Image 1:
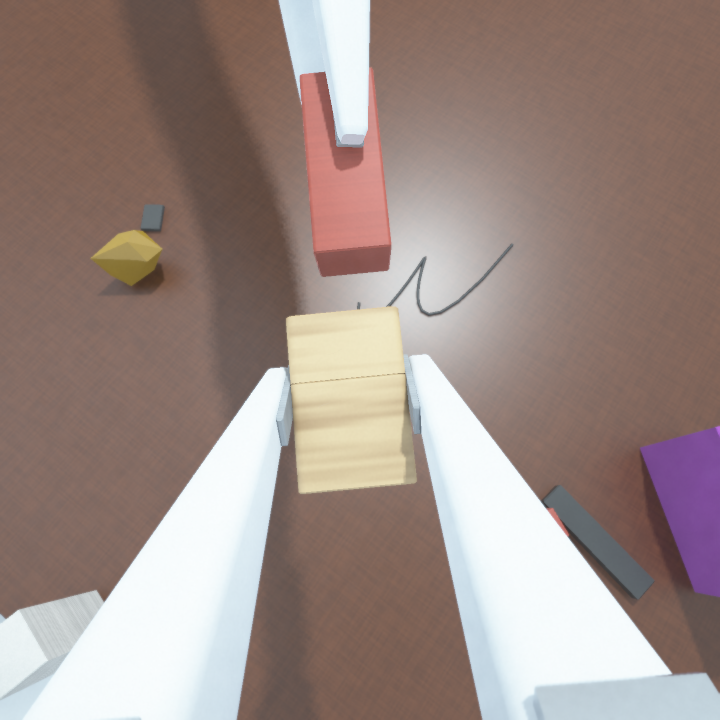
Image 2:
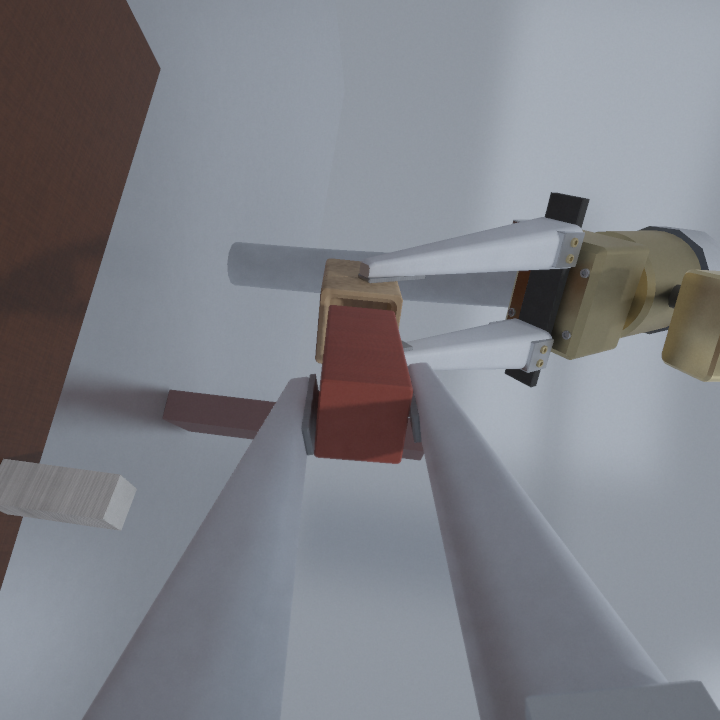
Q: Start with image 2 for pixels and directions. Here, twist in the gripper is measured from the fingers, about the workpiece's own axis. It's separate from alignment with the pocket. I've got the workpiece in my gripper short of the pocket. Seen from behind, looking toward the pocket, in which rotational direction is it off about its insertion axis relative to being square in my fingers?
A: Clockwise
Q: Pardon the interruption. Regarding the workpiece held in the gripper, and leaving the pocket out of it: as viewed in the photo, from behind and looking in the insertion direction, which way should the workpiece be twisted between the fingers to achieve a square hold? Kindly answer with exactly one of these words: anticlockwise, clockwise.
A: anticlockwise
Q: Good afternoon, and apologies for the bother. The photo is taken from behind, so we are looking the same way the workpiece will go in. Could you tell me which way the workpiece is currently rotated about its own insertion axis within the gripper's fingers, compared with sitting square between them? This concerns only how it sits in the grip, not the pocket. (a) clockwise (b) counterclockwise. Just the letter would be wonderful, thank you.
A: a
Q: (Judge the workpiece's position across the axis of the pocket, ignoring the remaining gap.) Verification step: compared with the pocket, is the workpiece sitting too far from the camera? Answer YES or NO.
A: NO
